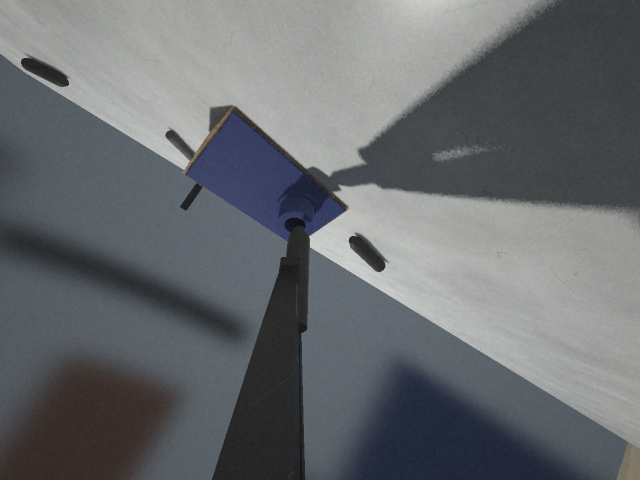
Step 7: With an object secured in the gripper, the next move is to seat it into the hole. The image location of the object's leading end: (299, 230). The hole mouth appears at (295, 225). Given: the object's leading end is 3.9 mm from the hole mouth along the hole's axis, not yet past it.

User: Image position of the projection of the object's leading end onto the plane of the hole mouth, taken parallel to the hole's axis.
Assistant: (299, 226)
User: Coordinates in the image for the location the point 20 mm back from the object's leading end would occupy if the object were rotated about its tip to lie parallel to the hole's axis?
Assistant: (297, 255)
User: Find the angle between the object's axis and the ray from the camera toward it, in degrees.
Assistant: 45 degrees
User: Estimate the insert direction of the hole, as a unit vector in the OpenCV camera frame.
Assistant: [0.00, -0.72, 0.69]
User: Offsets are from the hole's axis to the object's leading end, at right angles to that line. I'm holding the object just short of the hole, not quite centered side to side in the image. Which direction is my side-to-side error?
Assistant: Rightward.
